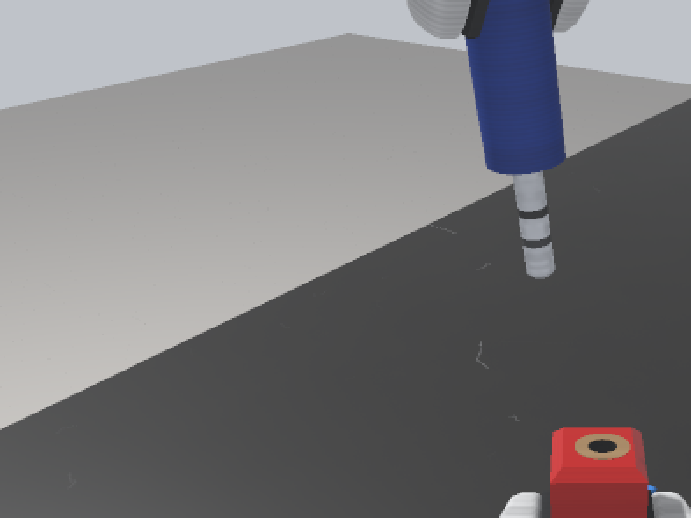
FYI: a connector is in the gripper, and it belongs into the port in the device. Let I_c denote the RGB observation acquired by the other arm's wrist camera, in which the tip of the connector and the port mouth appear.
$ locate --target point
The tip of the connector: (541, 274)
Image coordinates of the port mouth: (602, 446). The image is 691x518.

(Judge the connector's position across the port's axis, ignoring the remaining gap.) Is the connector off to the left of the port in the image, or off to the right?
It's off to the left.
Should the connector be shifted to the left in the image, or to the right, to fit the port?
It should be shifted to the right.
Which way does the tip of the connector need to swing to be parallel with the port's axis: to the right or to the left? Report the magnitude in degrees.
5.4° left
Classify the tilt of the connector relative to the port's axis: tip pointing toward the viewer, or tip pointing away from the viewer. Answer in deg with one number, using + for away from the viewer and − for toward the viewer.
8.1
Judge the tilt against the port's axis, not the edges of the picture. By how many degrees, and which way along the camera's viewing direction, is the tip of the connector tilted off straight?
8.1° away from the camera
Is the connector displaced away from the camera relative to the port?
Yes
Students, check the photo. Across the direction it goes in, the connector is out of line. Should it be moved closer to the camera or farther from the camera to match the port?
Closer
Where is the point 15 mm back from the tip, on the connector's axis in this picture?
(524, 151)
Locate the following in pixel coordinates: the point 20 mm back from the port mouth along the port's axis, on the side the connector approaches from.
(604, 297)
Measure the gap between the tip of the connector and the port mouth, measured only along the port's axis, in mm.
21
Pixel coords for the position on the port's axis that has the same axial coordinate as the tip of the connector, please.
(604, 289)
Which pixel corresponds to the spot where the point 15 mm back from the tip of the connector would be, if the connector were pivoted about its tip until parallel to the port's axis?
(537, 146)
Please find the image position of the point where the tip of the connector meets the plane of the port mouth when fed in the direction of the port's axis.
(545, 425)
